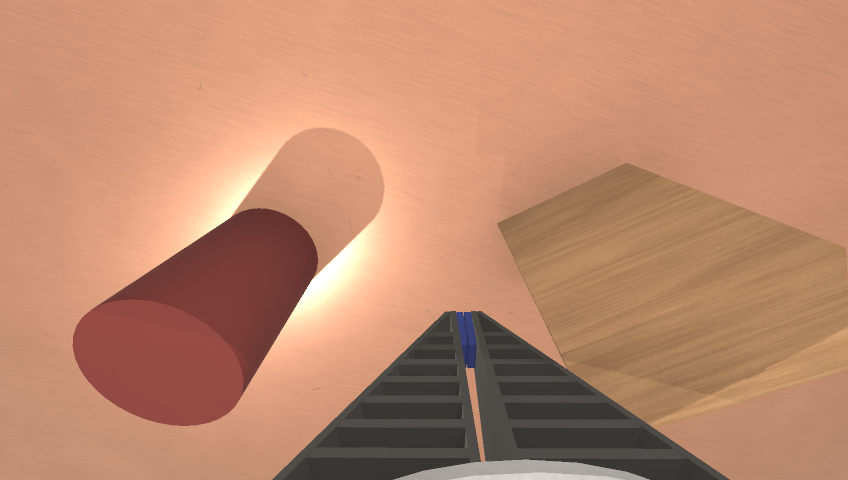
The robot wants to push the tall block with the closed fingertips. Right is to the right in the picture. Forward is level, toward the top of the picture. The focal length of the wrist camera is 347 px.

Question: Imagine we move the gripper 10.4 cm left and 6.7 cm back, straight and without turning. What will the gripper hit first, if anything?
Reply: Nothing

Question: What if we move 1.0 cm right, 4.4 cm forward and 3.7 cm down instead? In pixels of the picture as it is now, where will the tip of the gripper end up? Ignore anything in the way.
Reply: [487, 161]

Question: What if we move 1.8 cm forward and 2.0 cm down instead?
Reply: [460, 245]

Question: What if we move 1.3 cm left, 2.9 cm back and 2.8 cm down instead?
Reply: [423, 337]

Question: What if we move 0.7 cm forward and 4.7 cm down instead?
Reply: [454, 241]

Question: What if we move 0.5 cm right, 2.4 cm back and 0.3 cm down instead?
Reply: [472, 373]

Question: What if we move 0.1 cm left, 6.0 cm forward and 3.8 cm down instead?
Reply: [457, 113]

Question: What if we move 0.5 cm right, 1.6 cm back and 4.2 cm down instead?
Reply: [464, 294]
